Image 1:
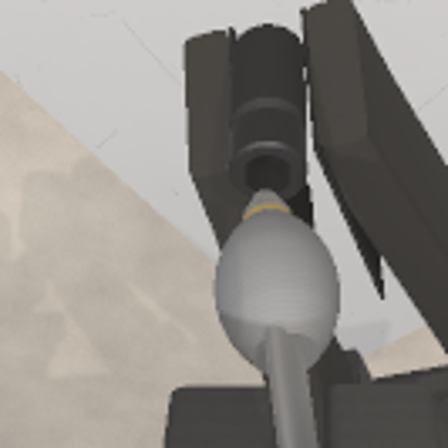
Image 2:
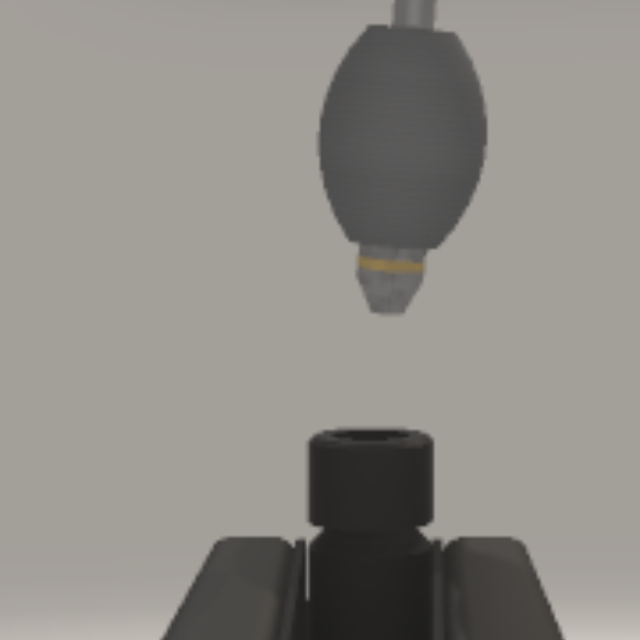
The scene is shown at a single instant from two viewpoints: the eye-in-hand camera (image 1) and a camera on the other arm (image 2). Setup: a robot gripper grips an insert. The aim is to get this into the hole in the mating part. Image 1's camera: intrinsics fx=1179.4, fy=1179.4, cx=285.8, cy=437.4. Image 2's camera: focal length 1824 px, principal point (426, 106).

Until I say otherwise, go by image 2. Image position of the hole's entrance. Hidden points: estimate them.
(370, 435)
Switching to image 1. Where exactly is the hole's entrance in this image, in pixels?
(267, 174)
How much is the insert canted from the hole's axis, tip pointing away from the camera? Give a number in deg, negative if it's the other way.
-1
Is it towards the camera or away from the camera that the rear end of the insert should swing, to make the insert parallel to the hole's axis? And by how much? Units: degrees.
Towards, 1°
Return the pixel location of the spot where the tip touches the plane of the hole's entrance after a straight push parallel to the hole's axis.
(265, 144)
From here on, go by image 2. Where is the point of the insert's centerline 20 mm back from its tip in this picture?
(410, 53)
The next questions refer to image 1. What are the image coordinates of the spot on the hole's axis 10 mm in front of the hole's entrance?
(267, 236)
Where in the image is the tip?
(264, 198)
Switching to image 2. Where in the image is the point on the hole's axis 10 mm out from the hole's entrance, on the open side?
(371, 299)
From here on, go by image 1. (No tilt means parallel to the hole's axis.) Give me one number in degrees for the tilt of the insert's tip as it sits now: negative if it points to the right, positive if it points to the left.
+6°
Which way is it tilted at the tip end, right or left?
left
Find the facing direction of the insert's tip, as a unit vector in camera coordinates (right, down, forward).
[-0.10, -0.82, 0.56]
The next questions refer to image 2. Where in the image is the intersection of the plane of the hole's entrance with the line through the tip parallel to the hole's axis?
(386, 427)
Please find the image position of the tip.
(386, 312)
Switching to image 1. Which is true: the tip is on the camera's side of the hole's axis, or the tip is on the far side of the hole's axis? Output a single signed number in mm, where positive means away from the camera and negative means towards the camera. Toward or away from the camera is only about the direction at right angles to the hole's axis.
-4
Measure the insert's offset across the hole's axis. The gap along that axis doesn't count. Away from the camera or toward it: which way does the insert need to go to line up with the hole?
away
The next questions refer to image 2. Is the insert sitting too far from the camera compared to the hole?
Yes
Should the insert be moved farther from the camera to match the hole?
No
